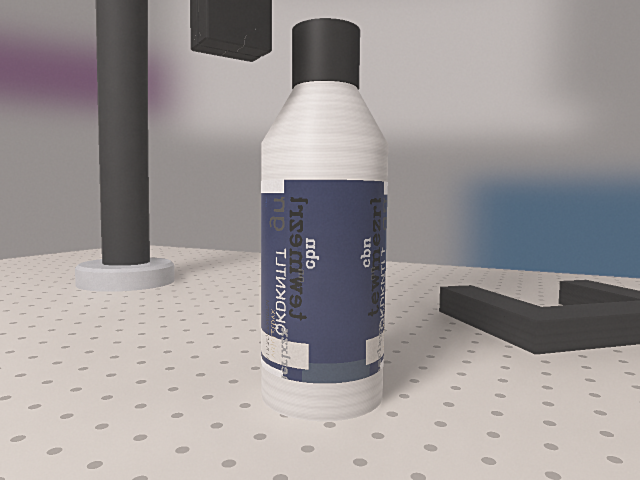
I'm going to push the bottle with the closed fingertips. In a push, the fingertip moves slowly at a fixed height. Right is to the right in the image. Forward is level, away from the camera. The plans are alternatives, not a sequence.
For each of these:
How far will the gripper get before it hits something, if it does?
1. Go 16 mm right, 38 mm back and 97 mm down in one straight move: All the way
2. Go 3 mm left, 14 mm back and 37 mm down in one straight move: All the way
